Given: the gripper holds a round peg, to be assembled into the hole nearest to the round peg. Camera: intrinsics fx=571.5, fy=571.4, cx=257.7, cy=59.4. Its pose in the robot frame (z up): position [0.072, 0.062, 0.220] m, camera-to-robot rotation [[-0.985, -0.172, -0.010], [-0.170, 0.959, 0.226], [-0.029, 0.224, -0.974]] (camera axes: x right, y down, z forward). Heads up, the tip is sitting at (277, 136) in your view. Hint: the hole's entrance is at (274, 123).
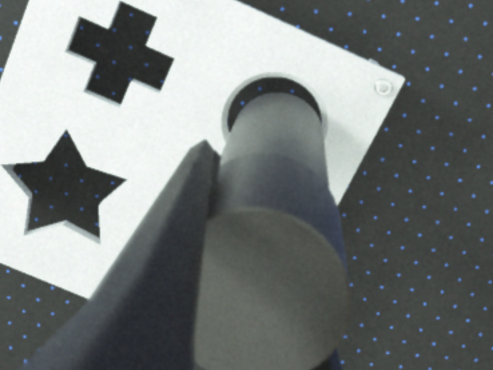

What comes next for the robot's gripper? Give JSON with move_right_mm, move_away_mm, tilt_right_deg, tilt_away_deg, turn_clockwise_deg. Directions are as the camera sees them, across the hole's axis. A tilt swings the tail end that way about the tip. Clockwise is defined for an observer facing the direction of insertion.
{"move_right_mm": -1.2, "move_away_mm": -2.3, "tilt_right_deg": 3, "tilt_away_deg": 4, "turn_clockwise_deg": 0}
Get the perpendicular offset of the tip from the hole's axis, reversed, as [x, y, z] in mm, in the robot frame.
[1.6, -2.1, 0.0]
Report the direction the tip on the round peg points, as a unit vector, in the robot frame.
[-0.06, 0.06, -1.00]
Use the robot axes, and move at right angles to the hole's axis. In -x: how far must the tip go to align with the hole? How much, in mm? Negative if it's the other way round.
-2
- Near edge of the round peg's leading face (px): (277, 92)
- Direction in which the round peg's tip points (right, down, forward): [0.08, -0.16, 0.98]
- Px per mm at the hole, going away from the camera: 2.8
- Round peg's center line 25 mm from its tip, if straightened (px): (278, 167)
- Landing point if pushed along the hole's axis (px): (277, 130)
